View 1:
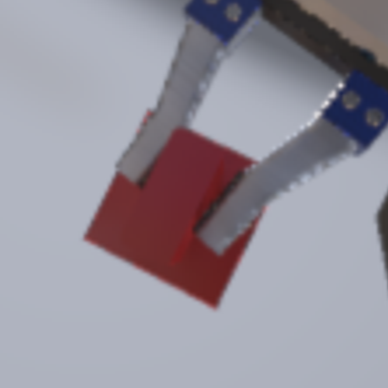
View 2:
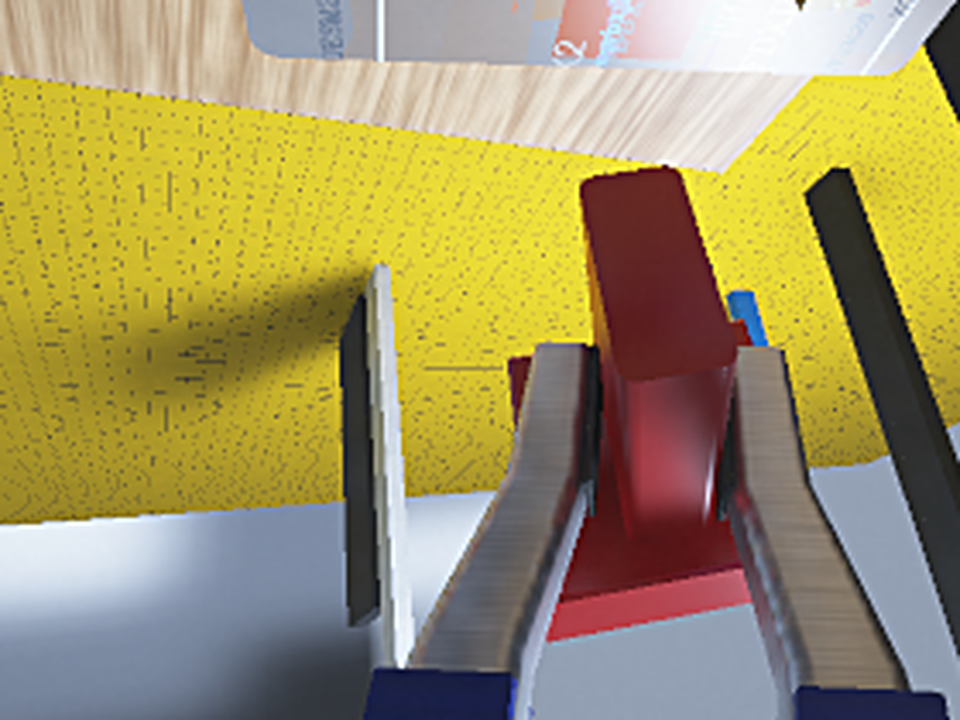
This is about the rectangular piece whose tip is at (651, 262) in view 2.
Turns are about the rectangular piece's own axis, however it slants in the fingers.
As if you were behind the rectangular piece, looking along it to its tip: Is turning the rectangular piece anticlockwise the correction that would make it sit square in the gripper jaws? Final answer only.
yes

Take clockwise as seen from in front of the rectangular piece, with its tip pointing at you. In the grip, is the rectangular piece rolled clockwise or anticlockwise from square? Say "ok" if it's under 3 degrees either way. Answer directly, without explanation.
anticlockwise

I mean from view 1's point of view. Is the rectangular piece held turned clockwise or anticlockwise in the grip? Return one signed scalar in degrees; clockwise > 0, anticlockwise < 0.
-12.8
